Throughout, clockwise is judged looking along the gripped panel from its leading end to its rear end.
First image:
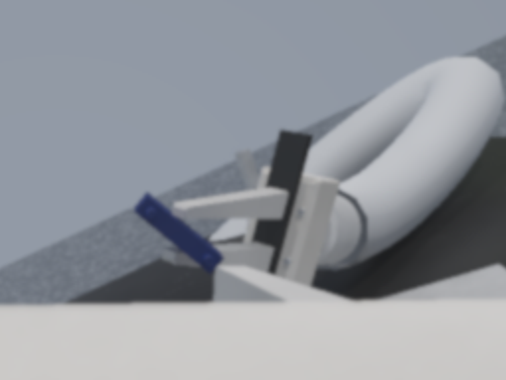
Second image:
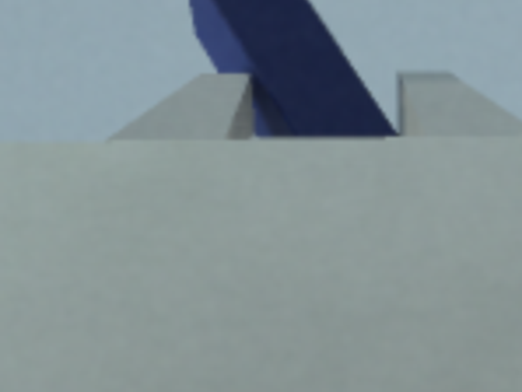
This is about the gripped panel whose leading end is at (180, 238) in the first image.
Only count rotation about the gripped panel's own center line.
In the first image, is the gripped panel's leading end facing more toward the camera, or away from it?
Toward
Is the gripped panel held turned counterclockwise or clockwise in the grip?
Clockwise
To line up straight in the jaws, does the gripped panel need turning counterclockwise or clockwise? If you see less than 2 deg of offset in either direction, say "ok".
Counterclockwise
